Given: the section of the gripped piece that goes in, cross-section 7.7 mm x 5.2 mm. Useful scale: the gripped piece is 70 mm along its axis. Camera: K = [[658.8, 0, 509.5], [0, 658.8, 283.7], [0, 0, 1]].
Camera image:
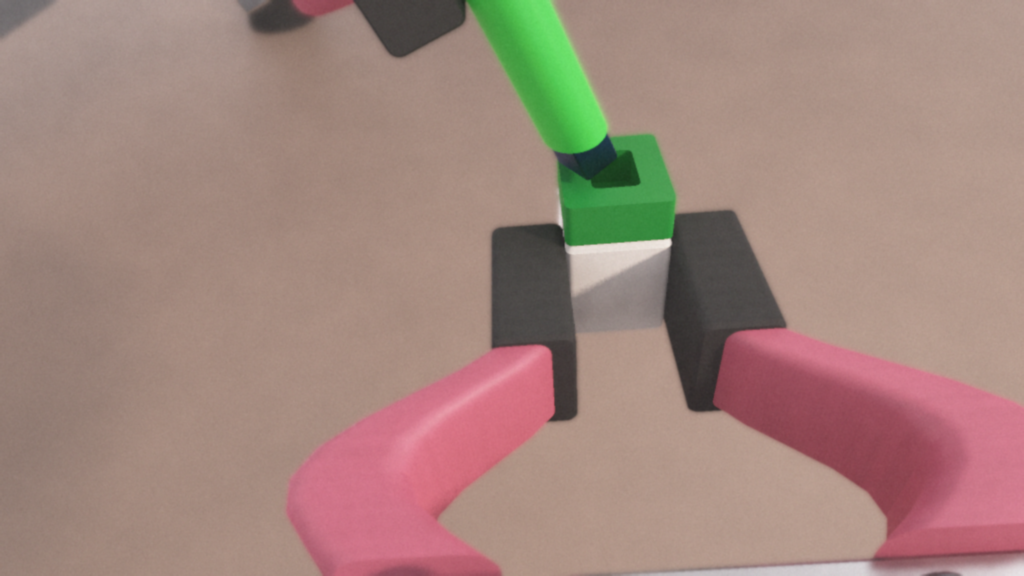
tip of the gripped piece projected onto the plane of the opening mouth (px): [587, 169]
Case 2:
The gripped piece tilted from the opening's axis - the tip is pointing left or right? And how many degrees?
right, 22°
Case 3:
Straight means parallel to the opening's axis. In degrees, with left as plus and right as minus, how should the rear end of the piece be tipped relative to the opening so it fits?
-22°
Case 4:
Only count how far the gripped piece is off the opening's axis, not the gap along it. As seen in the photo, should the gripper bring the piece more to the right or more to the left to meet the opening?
It should bring it more to the right.
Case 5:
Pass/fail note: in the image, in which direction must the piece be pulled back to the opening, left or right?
Right
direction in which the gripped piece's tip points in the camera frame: [0.45, 0.63, 0.64]
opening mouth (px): [612, 168]
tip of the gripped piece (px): [587, 159]
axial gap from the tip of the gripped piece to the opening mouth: 2 mm
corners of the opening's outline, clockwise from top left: [585, 152], [631, 149], [641, 185], [592, 189]
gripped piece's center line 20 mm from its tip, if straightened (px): [588, 4]
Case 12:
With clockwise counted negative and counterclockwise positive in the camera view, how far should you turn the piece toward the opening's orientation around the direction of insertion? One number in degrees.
-27°
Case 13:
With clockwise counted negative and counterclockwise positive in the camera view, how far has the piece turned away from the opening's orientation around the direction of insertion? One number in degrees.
+27°
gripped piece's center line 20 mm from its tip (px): [520, 26]
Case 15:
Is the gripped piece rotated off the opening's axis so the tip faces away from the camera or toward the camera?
away
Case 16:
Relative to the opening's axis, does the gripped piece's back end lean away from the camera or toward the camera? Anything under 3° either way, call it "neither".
toward
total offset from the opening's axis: 3 mm
